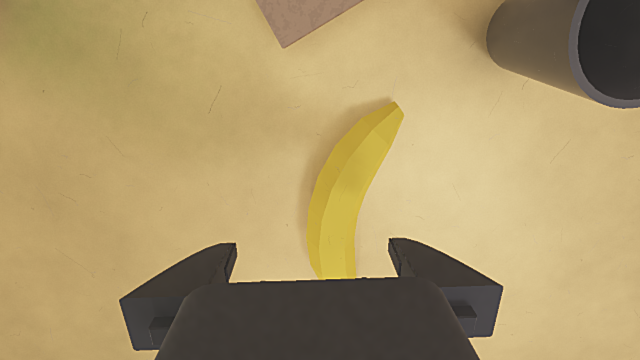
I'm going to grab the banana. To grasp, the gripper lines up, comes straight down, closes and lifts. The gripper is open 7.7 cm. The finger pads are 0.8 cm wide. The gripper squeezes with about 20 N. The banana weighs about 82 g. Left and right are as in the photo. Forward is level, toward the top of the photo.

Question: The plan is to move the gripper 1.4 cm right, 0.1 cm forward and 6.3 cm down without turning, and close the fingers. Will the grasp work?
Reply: Yes.

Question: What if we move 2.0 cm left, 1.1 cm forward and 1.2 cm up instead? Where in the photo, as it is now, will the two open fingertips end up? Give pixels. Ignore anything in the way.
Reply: [185, 245] and [352, 239]

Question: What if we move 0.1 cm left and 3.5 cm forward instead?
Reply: [227, 184] and [390, 180]
